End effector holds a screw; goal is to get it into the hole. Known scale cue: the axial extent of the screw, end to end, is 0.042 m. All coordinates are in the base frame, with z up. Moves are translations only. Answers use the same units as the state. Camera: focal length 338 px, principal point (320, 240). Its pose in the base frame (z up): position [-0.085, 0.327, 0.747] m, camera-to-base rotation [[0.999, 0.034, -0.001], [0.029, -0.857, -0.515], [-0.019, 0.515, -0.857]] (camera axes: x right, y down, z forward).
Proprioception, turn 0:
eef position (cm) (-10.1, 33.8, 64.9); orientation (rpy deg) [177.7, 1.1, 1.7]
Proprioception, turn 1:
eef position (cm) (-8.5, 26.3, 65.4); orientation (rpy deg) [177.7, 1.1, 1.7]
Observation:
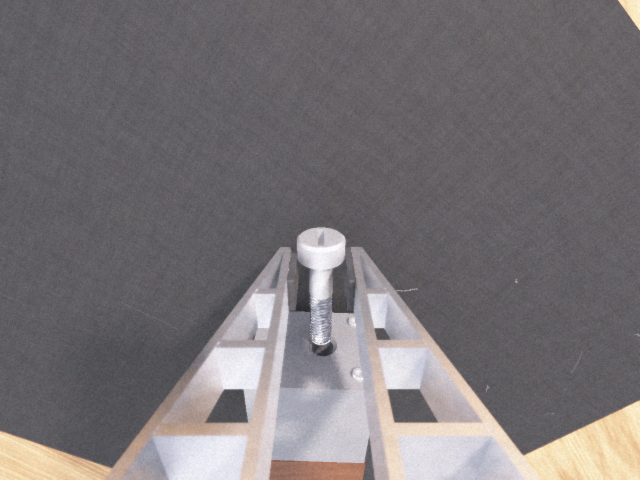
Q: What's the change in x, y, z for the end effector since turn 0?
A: (1.6, -7.5, 0.5)
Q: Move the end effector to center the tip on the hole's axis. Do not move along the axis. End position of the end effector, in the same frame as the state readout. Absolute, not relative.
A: (-8.4, 26.3, 65.6)
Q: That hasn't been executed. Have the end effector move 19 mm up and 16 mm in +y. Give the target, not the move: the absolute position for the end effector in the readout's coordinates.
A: (-8.5, 27.9, 67.3)
